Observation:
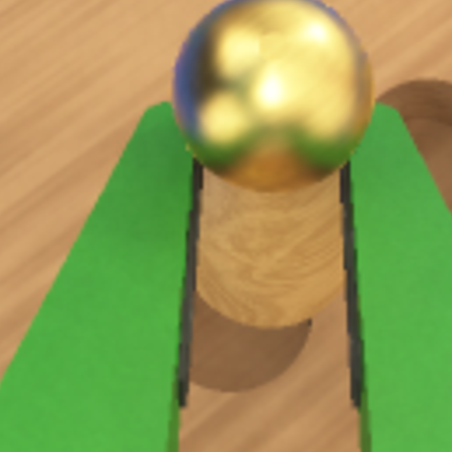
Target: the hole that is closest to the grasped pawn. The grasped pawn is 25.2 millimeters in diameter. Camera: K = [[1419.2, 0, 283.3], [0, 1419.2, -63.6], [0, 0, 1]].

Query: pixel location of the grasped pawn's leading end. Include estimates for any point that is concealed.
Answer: (269, 240)

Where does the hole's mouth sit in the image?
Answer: (231, 309)

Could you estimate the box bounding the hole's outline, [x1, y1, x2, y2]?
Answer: [151, 230, 312, 392]

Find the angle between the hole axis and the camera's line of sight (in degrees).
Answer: 15°

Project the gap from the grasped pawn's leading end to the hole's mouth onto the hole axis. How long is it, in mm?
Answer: Unclear from nearly end-on: probably 20 to 44 mm. A look from the side would help.

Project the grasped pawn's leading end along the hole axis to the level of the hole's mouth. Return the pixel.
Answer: (269, 285)

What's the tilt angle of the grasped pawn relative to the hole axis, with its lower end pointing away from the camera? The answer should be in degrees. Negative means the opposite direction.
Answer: 0

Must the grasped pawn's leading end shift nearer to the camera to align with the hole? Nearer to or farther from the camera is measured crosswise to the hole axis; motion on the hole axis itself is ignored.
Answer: yes

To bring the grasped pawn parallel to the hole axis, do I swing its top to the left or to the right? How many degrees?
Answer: 0°
